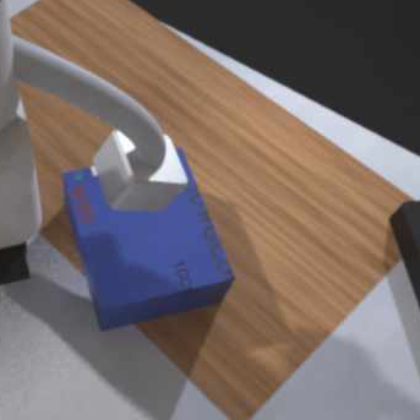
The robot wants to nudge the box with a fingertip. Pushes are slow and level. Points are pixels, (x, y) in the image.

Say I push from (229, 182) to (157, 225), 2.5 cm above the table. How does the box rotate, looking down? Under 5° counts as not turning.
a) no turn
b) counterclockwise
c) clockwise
a
